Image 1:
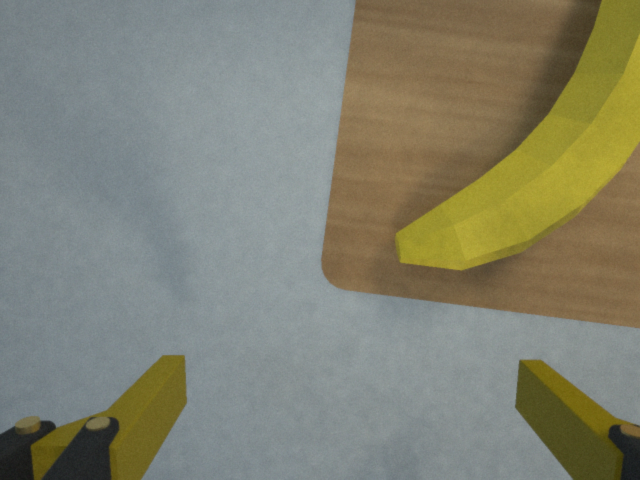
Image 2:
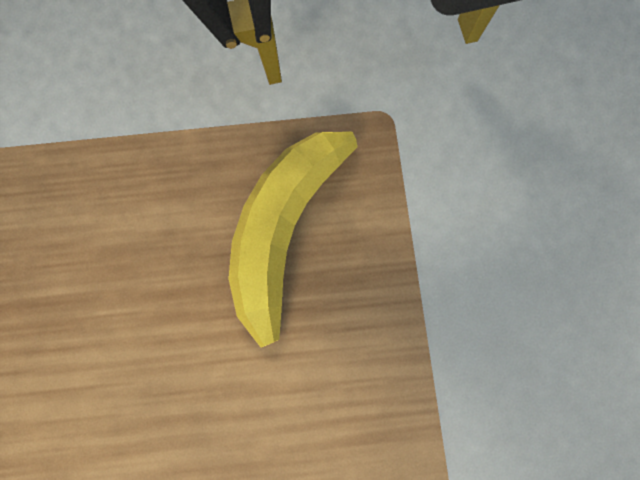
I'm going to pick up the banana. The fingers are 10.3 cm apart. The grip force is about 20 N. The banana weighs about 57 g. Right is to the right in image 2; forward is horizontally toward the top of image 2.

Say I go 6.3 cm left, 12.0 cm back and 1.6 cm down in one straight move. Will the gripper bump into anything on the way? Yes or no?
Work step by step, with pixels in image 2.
Path of the gripper's tip: (371, 50) to (253, 270)
Height above the table: 3.0 cm to 1.4 cm
Nothing is in the way.
Answer: No
